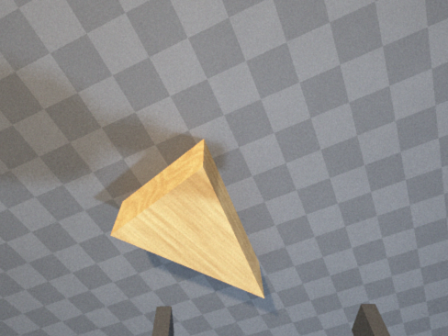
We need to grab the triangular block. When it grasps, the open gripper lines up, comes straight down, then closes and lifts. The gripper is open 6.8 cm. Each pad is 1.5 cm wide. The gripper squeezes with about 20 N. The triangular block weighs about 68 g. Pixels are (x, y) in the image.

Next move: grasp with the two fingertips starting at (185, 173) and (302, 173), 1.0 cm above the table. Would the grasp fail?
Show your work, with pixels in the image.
Way in: a finger hits the triangular block at (181, 206).
Answer: Yes
